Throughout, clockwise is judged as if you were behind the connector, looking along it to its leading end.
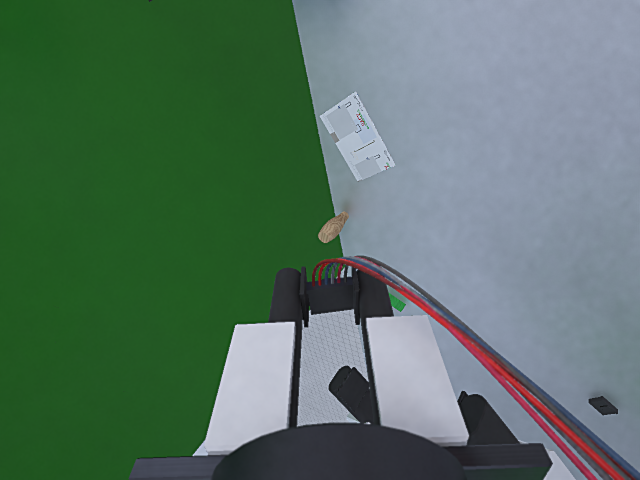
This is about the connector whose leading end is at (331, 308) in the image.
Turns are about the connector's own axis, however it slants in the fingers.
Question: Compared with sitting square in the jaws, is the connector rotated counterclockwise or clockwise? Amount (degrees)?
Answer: counterclockwise, 5.8°
